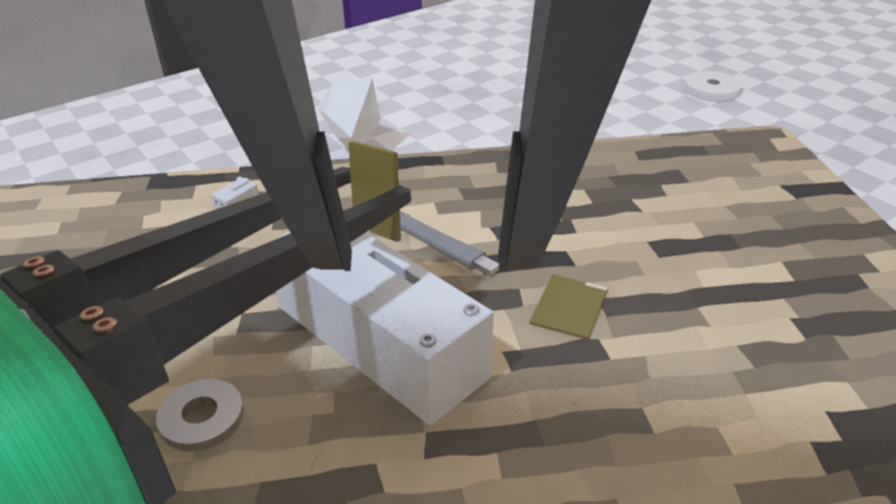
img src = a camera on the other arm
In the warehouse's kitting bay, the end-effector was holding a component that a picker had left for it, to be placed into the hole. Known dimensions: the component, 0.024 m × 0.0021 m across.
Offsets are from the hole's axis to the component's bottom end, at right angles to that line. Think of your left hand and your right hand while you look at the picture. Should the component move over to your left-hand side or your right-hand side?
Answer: It should move over to the right-hand side.

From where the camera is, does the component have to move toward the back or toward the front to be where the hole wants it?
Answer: front

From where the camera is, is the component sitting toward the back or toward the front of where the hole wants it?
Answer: back

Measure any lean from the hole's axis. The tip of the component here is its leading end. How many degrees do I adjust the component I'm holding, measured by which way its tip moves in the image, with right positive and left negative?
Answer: 2°

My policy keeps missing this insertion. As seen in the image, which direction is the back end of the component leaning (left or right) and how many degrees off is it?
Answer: Right, 2 degrees

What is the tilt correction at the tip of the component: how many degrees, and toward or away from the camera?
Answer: 15° away from the camera
